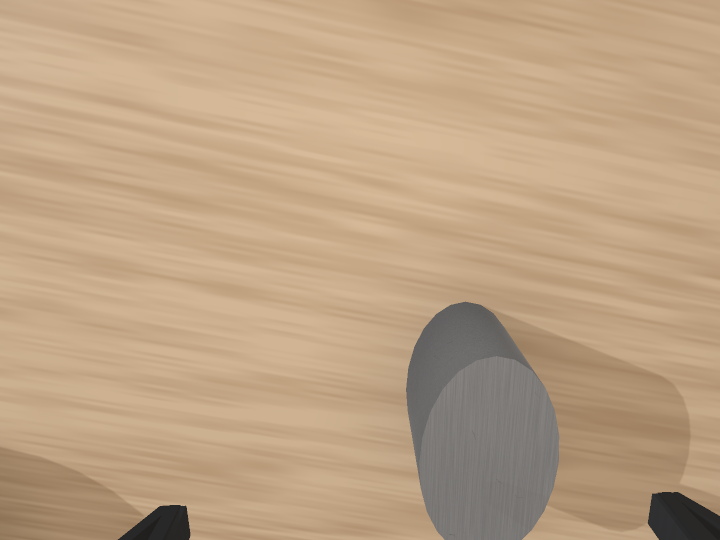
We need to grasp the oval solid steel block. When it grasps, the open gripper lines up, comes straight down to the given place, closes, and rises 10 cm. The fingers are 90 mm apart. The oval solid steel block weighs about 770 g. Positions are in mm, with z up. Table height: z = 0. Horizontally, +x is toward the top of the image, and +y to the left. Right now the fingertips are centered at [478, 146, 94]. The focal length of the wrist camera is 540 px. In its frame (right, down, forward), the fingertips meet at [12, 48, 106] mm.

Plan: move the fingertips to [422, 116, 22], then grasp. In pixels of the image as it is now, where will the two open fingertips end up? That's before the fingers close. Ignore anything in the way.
[346, 504] and [601, 497]

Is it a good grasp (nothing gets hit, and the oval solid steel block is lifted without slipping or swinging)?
No

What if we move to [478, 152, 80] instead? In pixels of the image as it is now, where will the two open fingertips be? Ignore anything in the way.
[179, 474] and [588, 463]

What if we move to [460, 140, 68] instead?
[249, 505] and [606, 496]
